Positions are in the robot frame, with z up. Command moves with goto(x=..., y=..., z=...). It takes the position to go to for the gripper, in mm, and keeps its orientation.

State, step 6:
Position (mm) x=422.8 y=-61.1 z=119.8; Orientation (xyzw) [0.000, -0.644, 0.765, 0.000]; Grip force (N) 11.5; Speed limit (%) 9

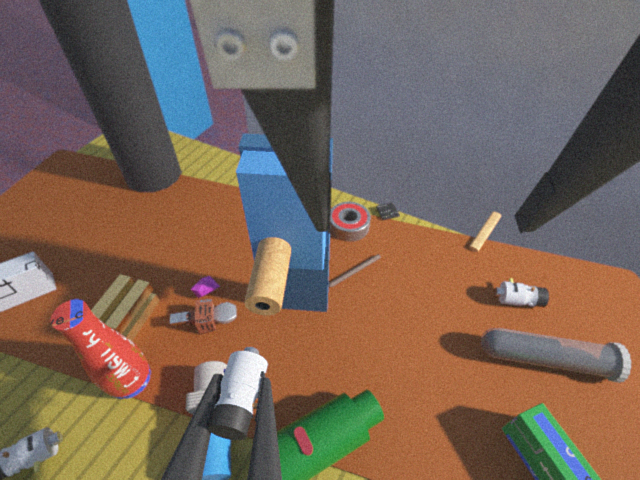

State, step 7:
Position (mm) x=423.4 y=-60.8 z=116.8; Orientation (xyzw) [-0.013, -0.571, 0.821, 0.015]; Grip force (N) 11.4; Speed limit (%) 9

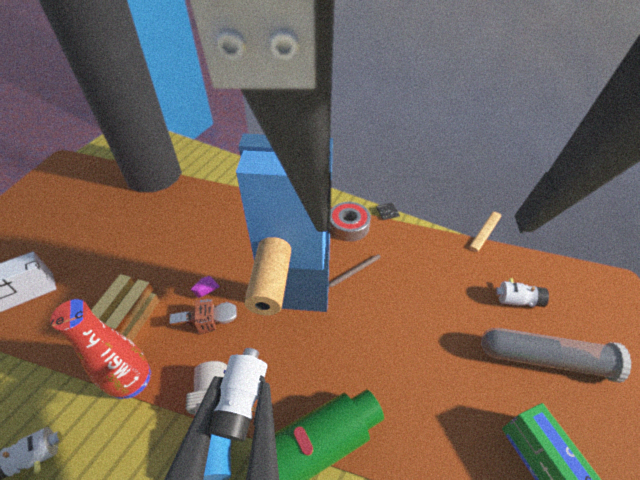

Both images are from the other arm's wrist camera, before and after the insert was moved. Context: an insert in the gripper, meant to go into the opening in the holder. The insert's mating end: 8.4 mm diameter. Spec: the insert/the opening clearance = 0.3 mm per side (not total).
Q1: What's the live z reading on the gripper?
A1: 116.8

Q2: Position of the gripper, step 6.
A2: x=422.8 y=-61.1 z=119.8

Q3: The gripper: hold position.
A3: goto(x=423.4, y=-60.8, z=116.8)

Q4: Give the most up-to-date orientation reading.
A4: [-0.013, -0.571, 0.821, 0.015]
